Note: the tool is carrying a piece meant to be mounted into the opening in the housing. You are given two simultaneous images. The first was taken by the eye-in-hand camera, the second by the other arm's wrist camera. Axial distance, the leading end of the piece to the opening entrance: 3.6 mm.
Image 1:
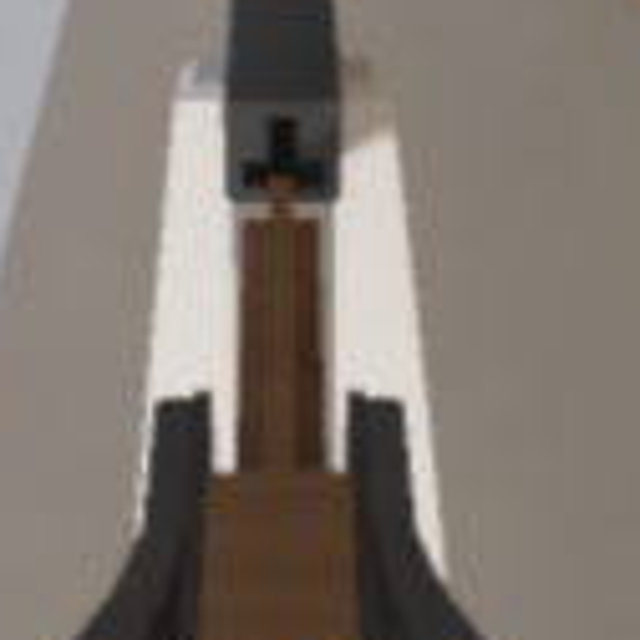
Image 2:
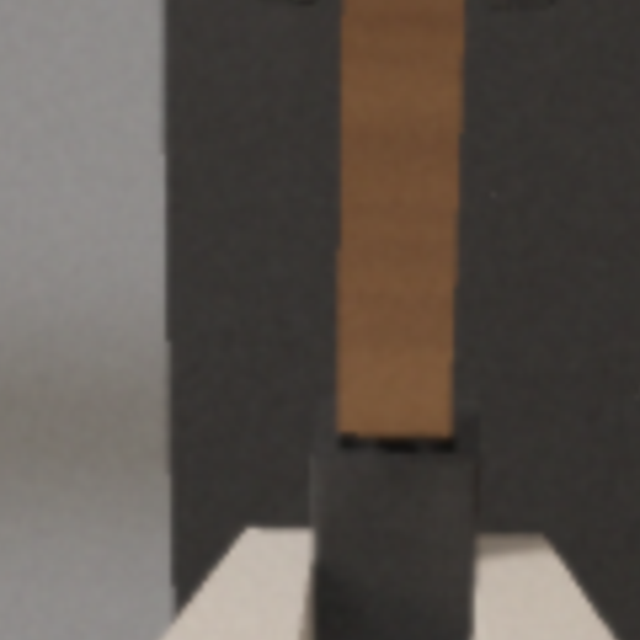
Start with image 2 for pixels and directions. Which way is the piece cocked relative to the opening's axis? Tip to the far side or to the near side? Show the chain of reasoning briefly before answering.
Tip at (395, 410)
30 mm back along its center line: (403, 25)
If it were straight, that would be at (405, 20)
The difference has a component of 4.1 px to the near side
At about 3.05 px/mm, that's 4.1 / 3.05 = 1.3 mm
Its back end leans asin(1.3 / 30) = 2° that way, so its tip points to the far side
Final answer: far side
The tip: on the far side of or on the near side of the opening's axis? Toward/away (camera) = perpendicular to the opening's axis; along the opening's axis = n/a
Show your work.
Image 2: tip at (395, 410), opening at (398, 428)
Image 1: tip at (281, 209), opening at (283, 153)
Let g be the gap along the axis, d the offset away from image 2's camera, and s the offset to the right in image 2
s ≈ -0.3 mm
In image 2 it looks 1.4 mm out along the axis: 0.92 g + 0.4 d = 1.4
In image 1 it looks 6.0 mm out along the axis: 0.52 g - 0.86 d - 0.01 s = 6.0
Solving: g = 3.6 mm, d = -4.8 mm
Final answer: near side
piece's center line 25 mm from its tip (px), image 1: (280, 366)
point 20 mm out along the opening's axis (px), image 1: (283, 261)
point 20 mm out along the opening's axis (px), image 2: (405, 184)
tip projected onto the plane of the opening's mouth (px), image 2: (393, 453)
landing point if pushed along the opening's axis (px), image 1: (281, 191)
